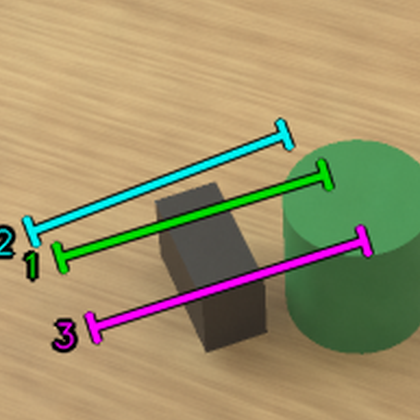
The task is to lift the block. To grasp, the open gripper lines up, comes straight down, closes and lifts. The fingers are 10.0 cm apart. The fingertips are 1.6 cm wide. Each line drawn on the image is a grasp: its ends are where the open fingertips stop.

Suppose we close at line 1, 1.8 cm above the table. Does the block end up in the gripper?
Yes
